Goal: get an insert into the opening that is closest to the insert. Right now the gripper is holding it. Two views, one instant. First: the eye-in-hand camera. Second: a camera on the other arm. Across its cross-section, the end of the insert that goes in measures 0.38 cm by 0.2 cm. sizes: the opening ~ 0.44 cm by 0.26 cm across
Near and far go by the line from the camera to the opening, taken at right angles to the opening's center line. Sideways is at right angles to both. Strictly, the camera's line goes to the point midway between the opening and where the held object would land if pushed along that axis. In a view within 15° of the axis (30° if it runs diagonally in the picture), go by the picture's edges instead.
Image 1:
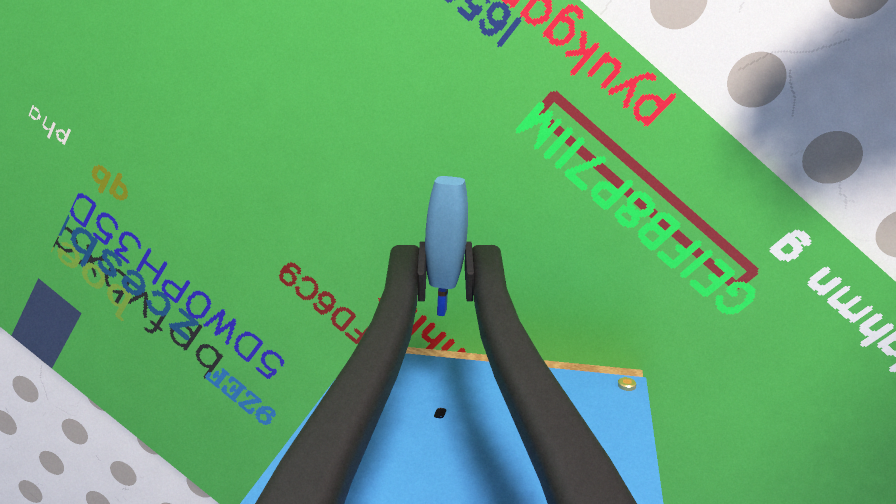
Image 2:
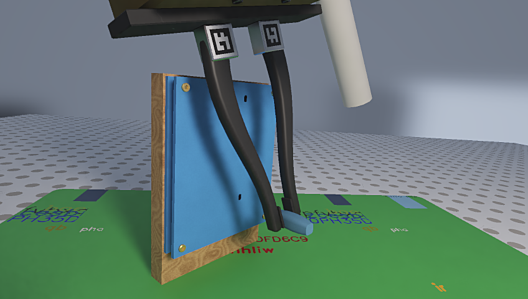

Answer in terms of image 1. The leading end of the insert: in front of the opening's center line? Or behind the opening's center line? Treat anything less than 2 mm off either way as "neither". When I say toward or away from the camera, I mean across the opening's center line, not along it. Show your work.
Image 1: tip at (441, 312), opening at (440, 412)
Image 2: tip at (269, 211), opening at (239, 197)
Let g be the gap along the axis, d the offset away from image 1's camera, and s the offset to the right in image 1
s ≈ 1.4 mm
In image 1 it looks 23.9 mm out along the axis: 0.81 g + 0.59 d = 23.9
In image 2 it looks 1.7 mm across the axis (down is positive): 0.73 d + 0.68 s = 1.7
Solving: g = 28.8 mm, d = 1.0 mm
Answer: neither
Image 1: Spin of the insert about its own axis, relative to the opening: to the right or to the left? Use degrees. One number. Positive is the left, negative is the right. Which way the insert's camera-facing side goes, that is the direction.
-3
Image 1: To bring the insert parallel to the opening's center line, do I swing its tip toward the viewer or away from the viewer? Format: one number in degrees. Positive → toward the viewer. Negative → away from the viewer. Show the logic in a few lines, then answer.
Tip at (441, 312)
30 mm back along its center line: (448, 196)
If it were straight, that would be at (437, 194)
The difference has a component of 1.8 px toward the viewer
At about 1.12 px/mm, that's 1.8 / 1.12 = 1.6 mm
Its tail end leans asin(1.6 / 30) = 3° that way, so its tip points away from the viewer
Answer: 3
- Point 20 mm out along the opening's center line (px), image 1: (437, 346)
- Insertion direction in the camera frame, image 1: [0.03, 0.94, 0.35]
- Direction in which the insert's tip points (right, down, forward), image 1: [-0.06, 0.92, 0.39]
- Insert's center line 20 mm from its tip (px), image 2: (291, 221)
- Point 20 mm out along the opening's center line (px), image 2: (260, 205)
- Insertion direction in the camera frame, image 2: [-0.75, -0.18, 0.64]
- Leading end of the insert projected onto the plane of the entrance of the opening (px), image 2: (238, 199)
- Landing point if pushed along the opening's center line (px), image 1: (445, 410)
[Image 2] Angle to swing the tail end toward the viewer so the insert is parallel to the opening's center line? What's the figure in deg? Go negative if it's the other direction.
-6
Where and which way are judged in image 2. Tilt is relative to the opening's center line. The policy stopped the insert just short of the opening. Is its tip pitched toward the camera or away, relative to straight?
Its tip is pitched away from the camera.
